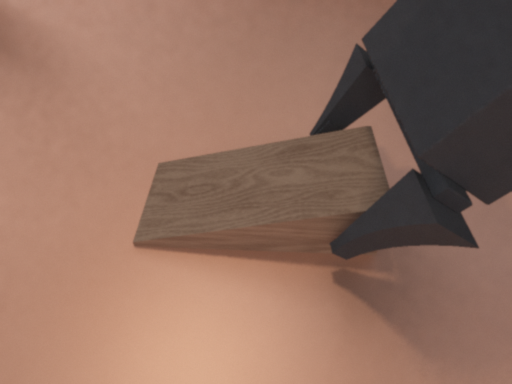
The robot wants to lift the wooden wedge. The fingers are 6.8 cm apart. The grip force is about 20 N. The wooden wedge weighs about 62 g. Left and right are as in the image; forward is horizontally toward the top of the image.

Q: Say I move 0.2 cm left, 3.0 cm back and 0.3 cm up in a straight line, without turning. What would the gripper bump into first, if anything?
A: The wooden wedge
